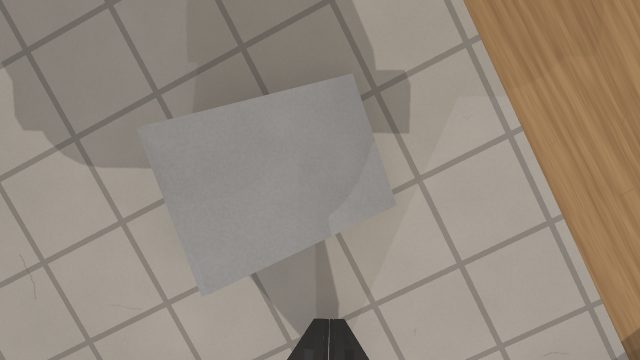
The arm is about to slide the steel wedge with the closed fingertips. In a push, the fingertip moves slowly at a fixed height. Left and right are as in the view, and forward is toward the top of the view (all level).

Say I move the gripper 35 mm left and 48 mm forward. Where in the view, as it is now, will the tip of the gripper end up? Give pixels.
[226, 207]

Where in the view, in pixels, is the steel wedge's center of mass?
[263, 179]

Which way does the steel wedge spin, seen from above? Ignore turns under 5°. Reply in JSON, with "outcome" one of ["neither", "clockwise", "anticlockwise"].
{"outcome": "clockwise"}

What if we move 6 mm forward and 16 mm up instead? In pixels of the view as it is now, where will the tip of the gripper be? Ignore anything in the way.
[328, 350]
